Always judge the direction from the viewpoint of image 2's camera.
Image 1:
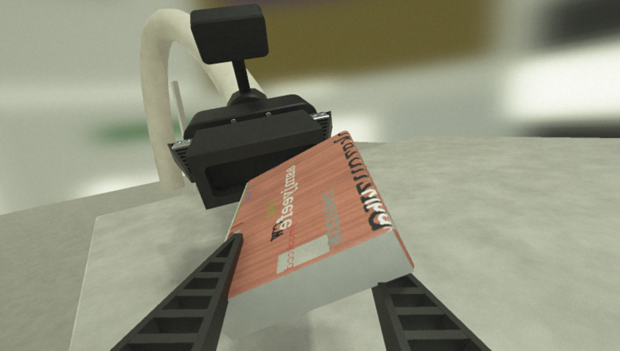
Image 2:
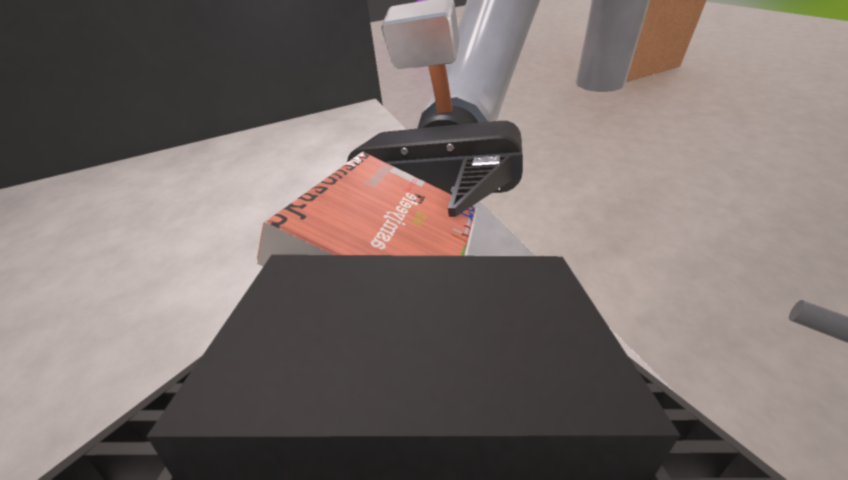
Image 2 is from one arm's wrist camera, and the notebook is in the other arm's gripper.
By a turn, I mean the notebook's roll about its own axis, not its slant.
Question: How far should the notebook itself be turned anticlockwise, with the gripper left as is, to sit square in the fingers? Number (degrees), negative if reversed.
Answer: 30

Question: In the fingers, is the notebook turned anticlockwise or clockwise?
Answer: Clockwise
